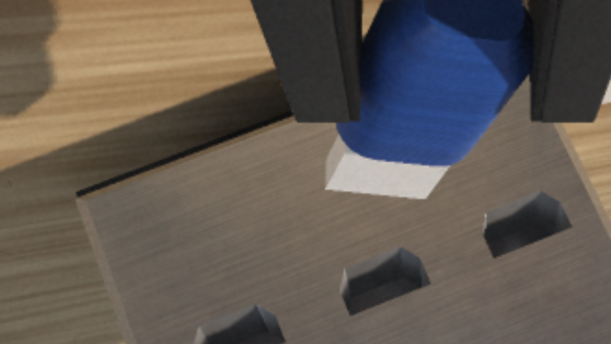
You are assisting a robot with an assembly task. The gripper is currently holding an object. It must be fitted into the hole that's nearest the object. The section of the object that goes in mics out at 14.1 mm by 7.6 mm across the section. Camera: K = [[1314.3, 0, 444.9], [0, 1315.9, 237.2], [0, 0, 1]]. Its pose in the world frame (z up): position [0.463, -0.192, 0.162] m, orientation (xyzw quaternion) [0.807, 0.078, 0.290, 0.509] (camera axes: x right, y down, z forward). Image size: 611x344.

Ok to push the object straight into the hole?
No. Tilt the object's tail end 15° to the left and 3° away from the viewer, pivoting on its leading end. Roll it 23° anticlockwise, as seen from its tail end. Shift the object 1.4 mm to the left and 1.4 mm toward the viewer. Then slide it straight in.

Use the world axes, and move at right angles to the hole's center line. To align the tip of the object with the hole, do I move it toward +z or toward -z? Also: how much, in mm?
+z, 1.0 mm

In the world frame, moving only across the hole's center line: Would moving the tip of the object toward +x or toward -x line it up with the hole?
-x

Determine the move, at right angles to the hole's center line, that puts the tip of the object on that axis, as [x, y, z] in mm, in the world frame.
[-1.5, -0.8, 1.0]

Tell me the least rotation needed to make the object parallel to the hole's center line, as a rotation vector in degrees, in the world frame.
[-6, -3, 14]
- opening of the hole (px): (381, 278)
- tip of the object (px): (375, 169)
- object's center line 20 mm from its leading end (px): (411, 111)
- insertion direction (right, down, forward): [0.00, 0.34, 0.94]
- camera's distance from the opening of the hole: 22.3 cm
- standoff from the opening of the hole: 43.7 mm
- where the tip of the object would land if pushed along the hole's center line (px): (388, 269)
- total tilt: 16°
